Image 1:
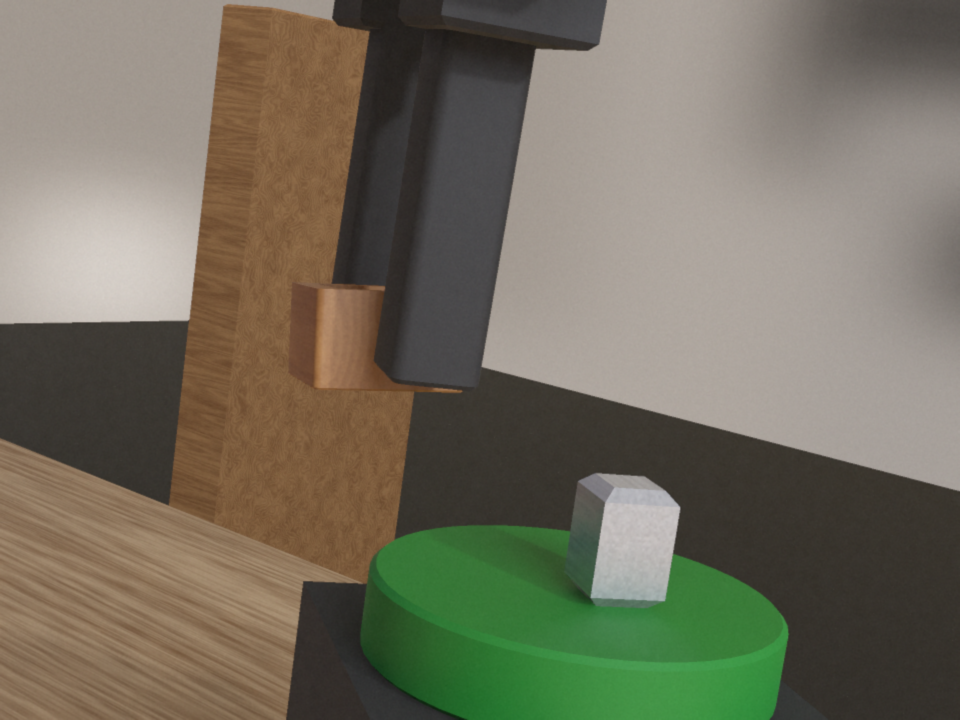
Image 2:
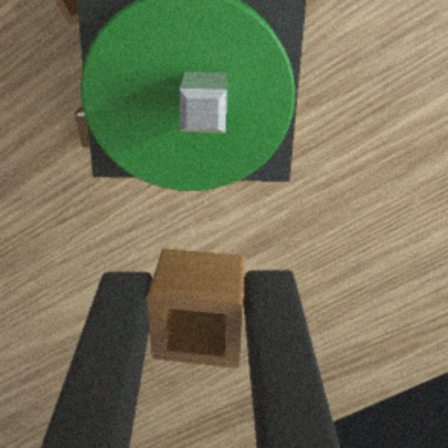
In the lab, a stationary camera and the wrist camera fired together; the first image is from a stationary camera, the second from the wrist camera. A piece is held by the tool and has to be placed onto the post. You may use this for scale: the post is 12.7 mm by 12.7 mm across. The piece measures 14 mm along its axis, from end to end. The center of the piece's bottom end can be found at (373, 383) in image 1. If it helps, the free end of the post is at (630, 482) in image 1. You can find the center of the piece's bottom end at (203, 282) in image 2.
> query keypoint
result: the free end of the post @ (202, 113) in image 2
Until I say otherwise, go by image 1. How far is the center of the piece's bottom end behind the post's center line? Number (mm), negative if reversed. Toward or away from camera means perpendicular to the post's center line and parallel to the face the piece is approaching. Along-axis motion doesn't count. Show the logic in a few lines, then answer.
Image 1: leading end at (373, 383), post at (630, 482)
Image 2: leading end at (203, 282), post at (202, 113)
Let g be the gap along the axis, d the offset away from image 1's camera, and s the offset to the right in image 1
s ≈ -41.3 mm
In image 1 it looks 8.3 mm out along the axis: 0.98 g + 0.21 d + 0.02 s = 8.3
In image 2 it looks 6.5 mm across the axis (right is positive): -0.98 d + 0.21 s = 6.5
Solving: g = 12.6 mm, d = -15.5 mm
Answer: -15.5
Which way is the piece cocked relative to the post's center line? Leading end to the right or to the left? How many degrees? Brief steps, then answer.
Leading end at (373, 383)
10 mm back along its center line: (376, 316)
If it were straight, that would be at (381, 316)
The difference has a component of 5.9 px to the left
At about 6.74 px/mm, that's 5.9 / 6.74 = 0.9 mm
Its tail end leans asin(0.9 / 10) = 5° that way, so its leading end points to the right
Answer: right, 5°
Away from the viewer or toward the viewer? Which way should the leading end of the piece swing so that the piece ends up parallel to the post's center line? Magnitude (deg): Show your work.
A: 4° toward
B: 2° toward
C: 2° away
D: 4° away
If it were straight, the piece would be seen about 80° from end-on
It's seen about 84° from end-on
Its tail end leans 84 - 80 = 4° away from the viewer, so its leading end points toward the viewer
Answer: D
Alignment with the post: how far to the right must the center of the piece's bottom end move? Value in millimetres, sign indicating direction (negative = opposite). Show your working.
Leading end at (373, 383), post at (630, 482)
Gap along the axis ≈ 12.7 mm
Pushed straight on, it lands at (362, 465)
Its miss has a component of 266.9 px to the left
Scale that way ≈ 6.45 px/mm
Offset = 266.9 / 6.45 = 41.4 mm
Answer: 41.4
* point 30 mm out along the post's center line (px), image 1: (659, 296)
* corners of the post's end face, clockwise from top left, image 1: (595, 473), (644, 476), (665, 490), (614, 487)
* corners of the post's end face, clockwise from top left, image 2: (186, 98), (218, 99), (218, 128), (186, 128)
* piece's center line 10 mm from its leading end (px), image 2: (197, 316)
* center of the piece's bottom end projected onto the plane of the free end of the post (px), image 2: (205, 248)
